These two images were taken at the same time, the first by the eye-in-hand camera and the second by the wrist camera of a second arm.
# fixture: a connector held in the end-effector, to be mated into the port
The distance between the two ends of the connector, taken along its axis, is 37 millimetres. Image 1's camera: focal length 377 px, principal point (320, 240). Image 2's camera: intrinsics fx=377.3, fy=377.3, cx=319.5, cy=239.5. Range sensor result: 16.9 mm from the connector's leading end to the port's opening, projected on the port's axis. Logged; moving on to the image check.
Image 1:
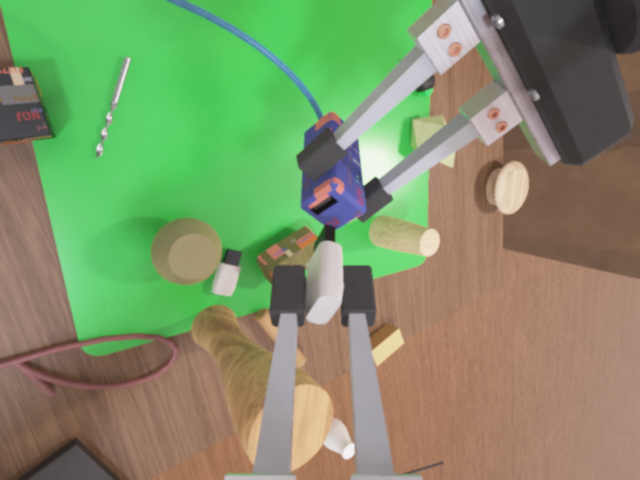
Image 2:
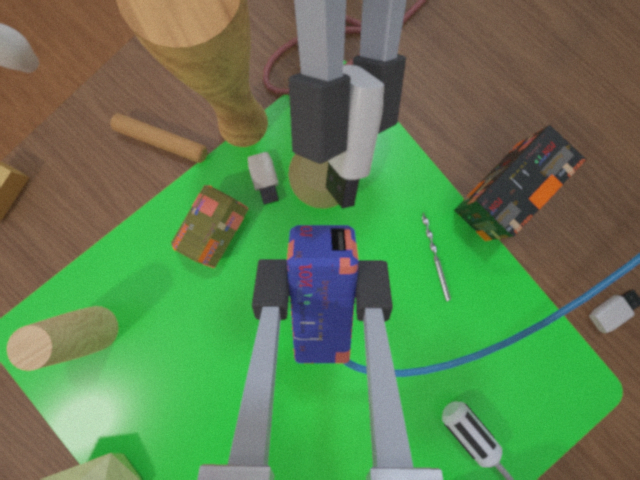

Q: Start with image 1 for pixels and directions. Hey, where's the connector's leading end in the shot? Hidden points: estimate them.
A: (324, 235)
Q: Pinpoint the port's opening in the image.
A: (324, 205)
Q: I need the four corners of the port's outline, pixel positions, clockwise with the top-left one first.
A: (309, 209), (331, 195), (338, 201), (317, 215)
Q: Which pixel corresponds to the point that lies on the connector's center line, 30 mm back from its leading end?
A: (323, 294)
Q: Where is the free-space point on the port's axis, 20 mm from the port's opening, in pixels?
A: (324, 241)
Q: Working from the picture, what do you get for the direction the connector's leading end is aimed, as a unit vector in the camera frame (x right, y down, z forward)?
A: [0.02, -0.69, 0.73]
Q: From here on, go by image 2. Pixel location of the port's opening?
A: (338, 239)
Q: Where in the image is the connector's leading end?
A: (339, 196)
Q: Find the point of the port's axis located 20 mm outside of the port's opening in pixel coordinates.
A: (340, 188)
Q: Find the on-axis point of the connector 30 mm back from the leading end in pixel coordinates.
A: (353, 102)
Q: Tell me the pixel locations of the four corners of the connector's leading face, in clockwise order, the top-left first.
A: (324, 187), (337, 185), (355, 206), (341, 209)
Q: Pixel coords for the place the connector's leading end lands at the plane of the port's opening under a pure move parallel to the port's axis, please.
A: (337, 239)
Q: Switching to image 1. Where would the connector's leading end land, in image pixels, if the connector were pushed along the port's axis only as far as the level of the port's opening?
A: (324, 205)
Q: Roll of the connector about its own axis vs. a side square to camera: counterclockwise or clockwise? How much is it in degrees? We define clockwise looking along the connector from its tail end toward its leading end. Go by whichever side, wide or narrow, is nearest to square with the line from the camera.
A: clockwise, 22.3°
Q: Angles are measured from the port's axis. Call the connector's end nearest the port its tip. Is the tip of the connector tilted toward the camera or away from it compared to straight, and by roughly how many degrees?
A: Away from the camera, 6.1°
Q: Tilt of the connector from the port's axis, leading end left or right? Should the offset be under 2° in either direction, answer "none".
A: none
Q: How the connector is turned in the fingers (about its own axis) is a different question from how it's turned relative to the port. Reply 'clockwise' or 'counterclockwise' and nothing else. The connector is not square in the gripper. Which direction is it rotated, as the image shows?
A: clockwise
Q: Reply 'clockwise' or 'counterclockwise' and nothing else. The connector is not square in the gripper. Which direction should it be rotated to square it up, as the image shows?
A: counterclockwise
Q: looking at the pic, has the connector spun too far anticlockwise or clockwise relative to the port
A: anticlockwise
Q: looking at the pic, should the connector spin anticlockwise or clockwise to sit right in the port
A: clockwise
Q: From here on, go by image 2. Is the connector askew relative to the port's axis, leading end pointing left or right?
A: left
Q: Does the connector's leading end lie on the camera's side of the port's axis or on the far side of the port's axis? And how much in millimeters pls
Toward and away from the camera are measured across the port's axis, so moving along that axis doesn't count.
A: 0 mm
